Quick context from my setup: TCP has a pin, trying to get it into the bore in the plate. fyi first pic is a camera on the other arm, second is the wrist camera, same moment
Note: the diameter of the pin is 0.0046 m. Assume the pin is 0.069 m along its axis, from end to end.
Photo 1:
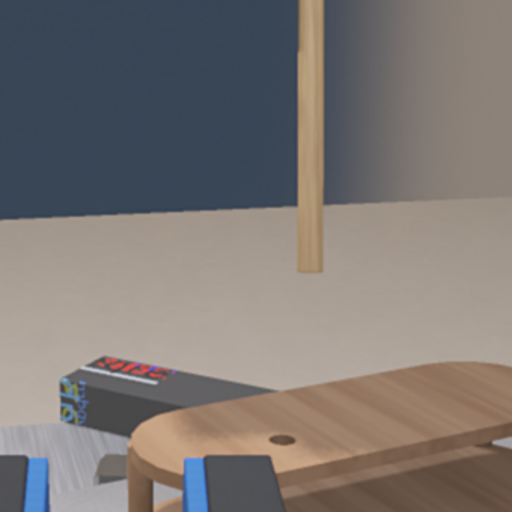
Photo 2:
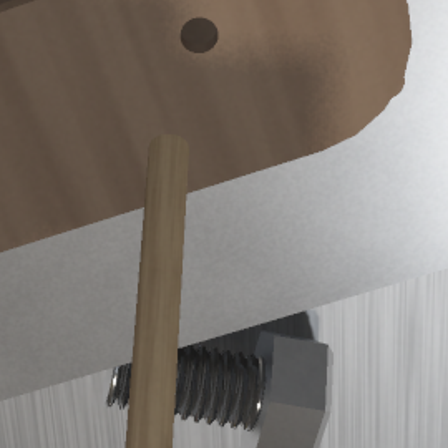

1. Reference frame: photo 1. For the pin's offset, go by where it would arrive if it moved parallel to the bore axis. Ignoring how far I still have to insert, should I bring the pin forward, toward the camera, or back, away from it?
I should bring it forward.
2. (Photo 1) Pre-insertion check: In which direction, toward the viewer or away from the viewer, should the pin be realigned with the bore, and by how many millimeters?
Toward the viewer, 1.6 mm
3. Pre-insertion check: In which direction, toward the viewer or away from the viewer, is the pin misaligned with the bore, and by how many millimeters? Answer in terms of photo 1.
Away from the viewer, 1.6 mm
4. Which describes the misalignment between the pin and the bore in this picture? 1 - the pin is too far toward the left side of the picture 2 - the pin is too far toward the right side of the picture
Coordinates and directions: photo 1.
2
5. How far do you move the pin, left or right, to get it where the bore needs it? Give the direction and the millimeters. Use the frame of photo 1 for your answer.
4.4 mm left
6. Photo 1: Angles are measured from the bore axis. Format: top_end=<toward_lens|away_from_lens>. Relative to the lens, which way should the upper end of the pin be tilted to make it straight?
top_end=toward_lens
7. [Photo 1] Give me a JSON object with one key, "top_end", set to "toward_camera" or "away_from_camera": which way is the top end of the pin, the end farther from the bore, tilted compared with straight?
{"top_end": "away_from_camera"}
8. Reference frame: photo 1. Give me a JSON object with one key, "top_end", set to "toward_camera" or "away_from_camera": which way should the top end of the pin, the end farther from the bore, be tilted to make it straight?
{"top_end": "toward_camera"}
